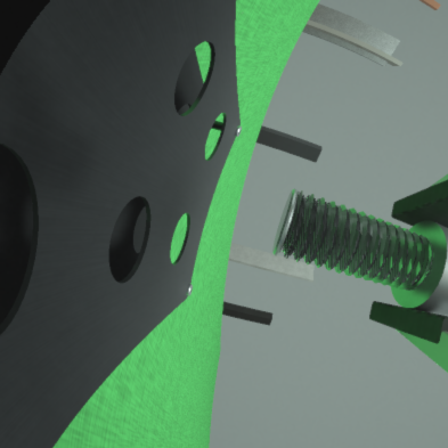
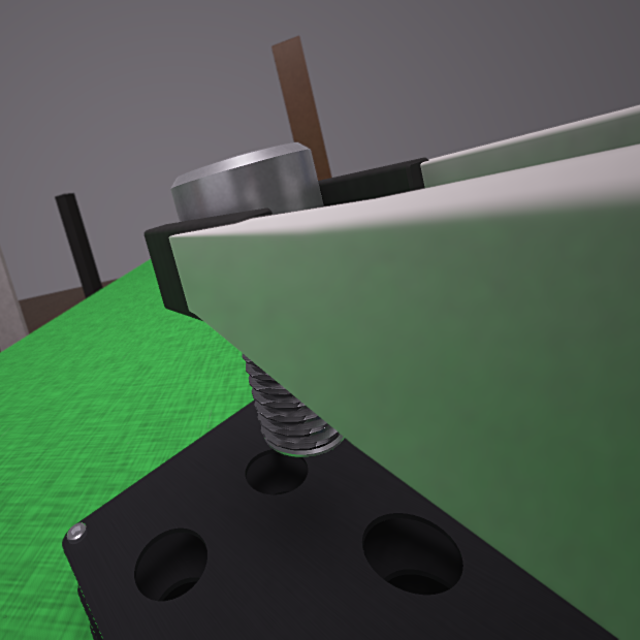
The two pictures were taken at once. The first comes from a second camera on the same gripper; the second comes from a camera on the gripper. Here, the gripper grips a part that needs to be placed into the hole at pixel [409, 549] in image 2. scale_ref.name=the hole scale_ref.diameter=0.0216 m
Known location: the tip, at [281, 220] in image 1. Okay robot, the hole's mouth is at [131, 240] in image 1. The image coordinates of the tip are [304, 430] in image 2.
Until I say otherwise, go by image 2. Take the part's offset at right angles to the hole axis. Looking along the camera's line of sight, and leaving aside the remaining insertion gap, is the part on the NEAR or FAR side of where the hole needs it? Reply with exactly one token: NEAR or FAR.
NEAR
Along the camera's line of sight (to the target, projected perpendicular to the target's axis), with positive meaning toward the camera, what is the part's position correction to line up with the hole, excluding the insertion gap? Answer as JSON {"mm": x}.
{"mm": -5.1}
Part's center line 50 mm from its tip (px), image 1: [424, 266]
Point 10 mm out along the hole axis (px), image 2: [401, 513]
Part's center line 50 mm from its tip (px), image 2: [252, 227]
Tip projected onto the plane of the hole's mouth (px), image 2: [339, 568]
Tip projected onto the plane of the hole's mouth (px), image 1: [161, 186]
